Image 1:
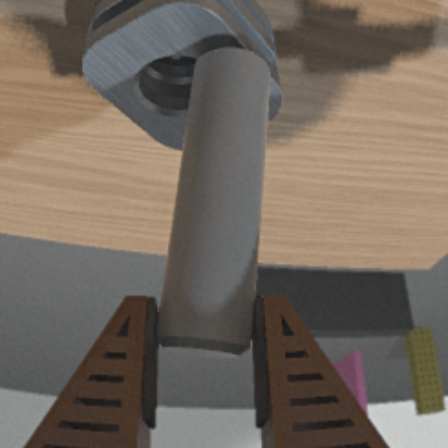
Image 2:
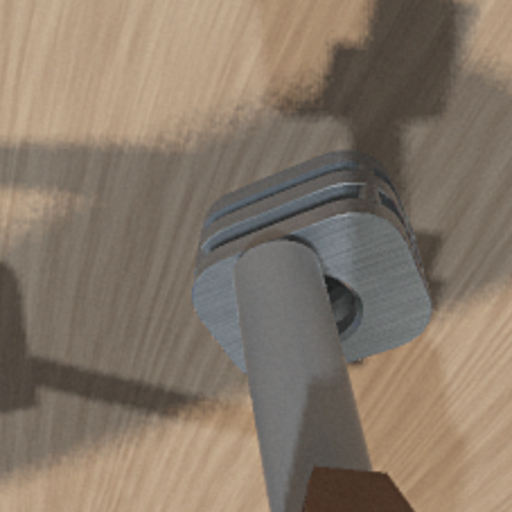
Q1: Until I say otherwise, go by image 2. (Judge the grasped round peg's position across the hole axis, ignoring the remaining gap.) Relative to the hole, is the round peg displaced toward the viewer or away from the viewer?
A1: Toward the viewer
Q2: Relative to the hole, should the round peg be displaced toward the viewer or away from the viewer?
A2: Away from the viewer
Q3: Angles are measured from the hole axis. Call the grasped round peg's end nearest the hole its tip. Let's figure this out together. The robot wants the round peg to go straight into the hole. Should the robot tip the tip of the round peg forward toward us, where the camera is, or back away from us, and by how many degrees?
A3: Back away from us, 9 degrees.
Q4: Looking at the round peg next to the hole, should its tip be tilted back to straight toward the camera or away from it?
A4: Its tip should be tilted back away from the camera.
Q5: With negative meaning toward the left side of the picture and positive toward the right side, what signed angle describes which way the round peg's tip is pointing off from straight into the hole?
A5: -9°
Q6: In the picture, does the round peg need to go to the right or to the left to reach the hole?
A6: It needs to go to the right.
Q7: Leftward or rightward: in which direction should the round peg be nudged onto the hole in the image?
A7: Rightward
